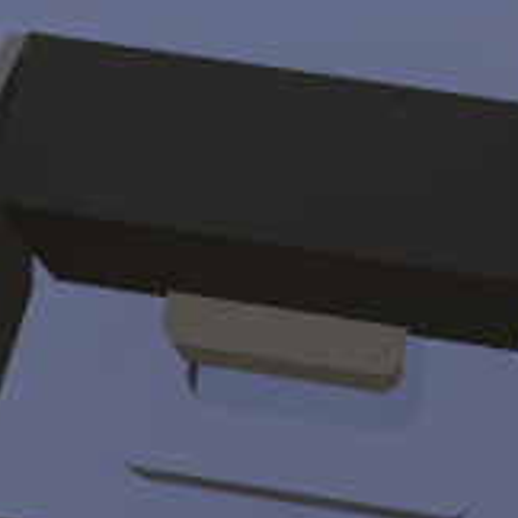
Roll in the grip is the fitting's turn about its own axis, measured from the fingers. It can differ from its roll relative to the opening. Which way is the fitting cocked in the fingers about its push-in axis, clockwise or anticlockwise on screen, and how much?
clockwise, 9°
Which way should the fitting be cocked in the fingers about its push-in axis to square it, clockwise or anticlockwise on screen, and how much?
anticlockwise, 9°
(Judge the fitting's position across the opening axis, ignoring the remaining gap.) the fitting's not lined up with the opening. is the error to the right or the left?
to the left
